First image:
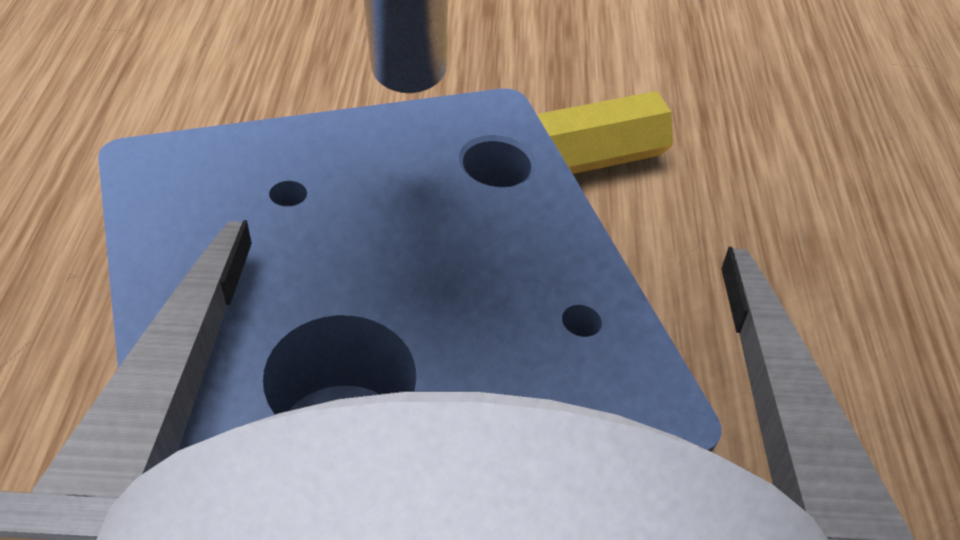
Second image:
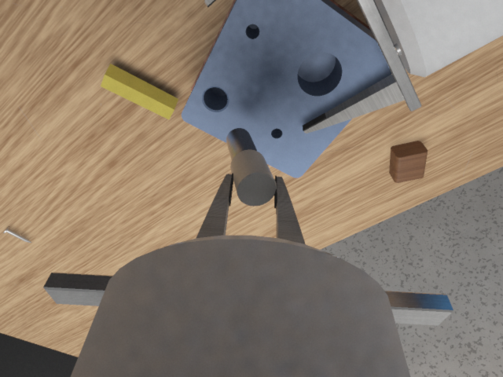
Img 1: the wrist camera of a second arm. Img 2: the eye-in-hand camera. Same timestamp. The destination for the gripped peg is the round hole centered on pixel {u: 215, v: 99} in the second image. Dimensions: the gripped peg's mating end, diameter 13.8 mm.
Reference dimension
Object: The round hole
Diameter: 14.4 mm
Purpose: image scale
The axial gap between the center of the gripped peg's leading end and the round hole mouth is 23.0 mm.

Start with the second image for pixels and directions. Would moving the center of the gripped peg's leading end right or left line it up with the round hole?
left

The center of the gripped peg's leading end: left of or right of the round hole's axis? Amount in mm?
right, 17 mm

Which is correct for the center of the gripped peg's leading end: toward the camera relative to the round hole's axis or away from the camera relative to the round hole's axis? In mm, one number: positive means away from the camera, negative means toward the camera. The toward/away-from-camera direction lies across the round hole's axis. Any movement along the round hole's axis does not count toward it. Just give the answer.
9

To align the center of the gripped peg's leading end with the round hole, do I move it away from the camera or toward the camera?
toward

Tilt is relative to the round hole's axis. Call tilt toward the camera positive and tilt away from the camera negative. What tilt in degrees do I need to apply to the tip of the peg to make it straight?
+9.1°

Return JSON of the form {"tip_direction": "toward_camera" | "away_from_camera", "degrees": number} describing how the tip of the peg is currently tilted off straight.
{"tip_direction": "away_from_camera", "degrees": 9.1}

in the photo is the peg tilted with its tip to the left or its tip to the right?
left

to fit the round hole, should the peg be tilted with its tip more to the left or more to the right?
right

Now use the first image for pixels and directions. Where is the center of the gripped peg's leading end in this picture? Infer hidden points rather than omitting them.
(409, 68)

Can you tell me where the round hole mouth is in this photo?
(497, 160)

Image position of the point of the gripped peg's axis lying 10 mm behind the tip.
(407, 29)

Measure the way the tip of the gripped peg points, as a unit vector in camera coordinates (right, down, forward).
[-0.04, 0.46, 0.89]

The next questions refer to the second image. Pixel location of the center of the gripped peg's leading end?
(238, 138)

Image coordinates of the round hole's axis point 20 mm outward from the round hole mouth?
(210, 115)

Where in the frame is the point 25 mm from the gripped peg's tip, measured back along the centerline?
(245, 159)

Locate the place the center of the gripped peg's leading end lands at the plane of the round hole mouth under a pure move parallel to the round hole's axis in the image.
(240, 119)

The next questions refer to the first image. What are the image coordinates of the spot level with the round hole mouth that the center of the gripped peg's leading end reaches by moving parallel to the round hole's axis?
(404, 163)
